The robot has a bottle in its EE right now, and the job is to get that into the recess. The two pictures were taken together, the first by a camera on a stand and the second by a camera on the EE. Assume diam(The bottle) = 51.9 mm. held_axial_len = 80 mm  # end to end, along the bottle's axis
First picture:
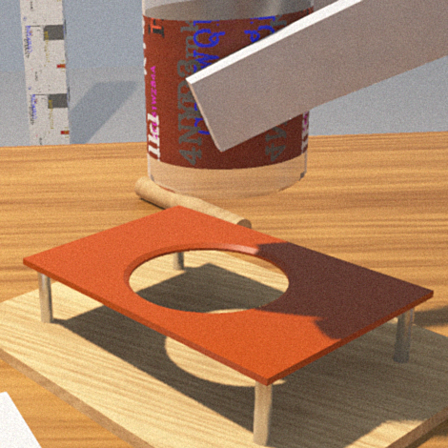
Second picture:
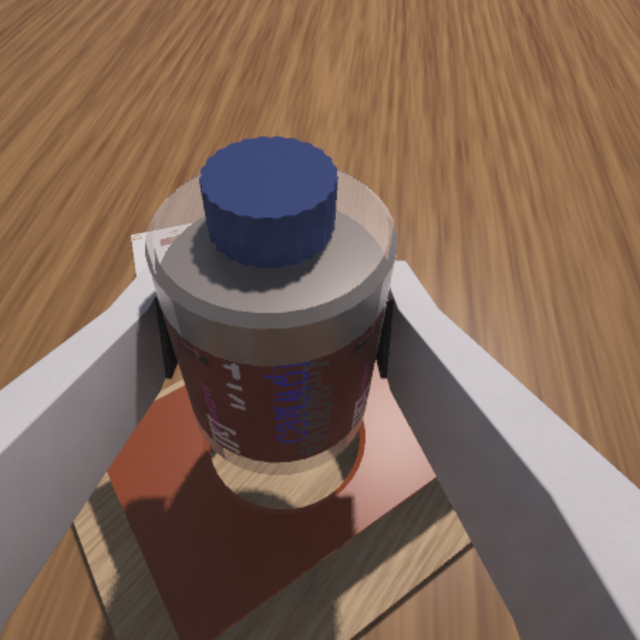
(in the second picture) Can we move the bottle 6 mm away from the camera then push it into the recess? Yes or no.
Yes. It's already straight, so go ahead.
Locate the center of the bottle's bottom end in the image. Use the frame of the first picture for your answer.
(226, 175)
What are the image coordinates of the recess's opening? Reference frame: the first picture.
(207, 274)
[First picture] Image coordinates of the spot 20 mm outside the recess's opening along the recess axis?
(208, 221)
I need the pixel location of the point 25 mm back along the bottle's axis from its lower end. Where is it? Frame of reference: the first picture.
(226, 101)
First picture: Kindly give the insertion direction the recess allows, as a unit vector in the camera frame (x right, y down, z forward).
[0.06, 0.91, 0.41]
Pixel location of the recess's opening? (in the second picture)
(284, 431)
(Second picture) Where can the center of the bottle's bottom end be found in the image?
(280, 395)
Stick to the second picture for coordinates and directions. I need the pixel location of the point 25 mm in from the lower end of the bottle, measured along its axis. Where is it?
(277, 347)
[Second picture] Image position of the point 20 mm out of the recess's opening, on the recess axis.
(282, 404)
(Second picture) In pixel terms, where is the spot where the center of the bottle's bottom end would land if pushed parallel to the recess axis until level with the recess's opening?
(284, 446)
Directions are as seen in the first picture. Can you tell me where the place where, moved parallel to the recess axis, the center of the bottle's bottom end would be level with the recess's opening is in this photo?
(223, 273)
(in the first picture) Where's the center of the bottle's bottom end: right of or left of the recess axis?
Right
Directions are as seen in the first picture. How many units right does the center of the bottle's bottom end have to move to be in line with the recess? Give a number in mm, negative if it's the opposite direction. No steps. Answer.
-6
